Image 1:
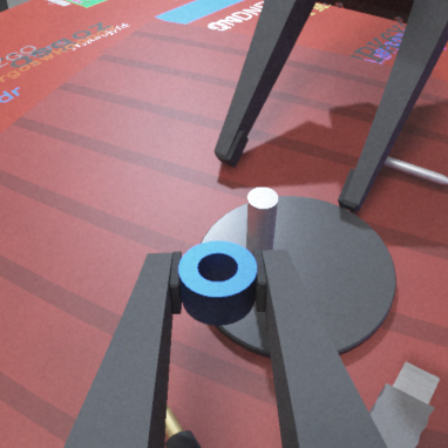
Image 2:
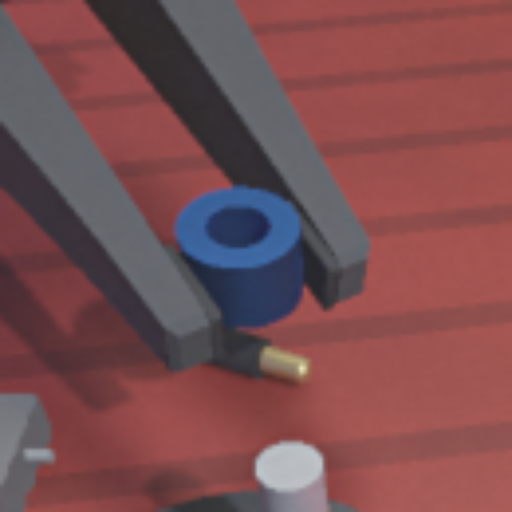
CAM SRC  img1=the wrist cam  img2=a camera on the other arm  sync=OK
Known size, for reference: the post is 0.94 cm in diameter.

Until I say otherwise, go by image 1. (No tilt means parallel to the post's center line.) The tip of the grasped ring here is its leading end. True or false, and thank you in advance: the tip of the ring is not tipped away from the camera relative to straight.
True
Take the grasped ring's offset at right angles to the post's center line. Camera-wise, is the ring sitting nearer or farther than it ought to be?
nearer
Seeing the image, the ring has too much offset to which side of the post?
The left
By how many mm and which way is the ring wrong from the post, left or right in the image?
12 mm left
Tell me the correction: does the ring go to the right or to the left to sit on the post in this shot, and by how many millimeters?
To the right, 12 millimeters
